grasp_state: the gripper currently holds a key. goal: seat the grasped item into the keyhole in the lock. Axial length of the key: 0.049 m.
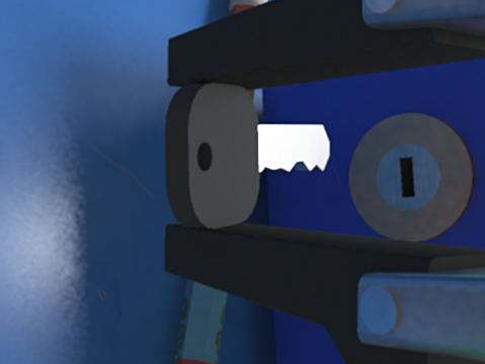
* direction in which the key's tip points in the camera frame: [0.53, -0.05, 0.85]
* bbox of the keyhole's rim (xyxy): [399, 156, 415, 197]
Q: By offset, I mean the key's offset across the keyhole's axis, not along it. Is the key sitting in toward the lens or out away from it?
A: out
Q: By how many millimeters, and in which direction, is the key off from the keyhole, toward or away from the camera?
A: 2.8 mm away from the camera
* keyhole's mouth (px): (407, 177)
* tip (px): (322, 148)
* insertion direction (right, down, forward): [0.63, 0.05, 0.77]
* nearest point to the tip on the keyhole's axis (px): (333, 170)
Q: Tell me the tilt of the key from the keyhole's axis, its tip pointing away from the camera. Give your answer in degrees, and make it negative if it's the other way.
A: 8
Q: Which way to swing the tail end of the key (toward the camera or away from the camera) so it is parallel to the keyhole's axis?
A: away
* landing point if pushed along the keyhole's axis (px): (397, 158)
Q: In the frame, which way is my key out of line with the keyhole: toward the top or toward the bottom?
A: top
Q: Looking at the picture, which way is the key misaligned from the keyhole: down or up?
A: Up
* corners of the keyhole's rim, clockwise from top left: (399, 157), (412, 156), (415, 196), (402, 197)
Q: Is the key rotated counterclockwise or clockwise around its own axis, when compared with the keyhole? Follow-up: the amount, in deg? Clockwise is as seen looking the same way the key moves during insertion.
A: clockwise, 6 deg
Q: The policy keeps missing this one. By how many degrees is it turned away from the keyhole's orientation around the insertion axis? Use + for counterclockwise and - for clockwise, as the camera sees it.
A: -6°
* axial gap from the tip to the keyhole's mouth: 33.0 mm
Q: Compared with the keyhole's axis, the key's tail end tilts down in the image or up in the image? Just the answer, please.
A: down
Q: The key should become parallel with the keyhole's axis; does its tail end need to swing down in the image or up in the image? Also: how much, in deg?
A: up, 4 deg
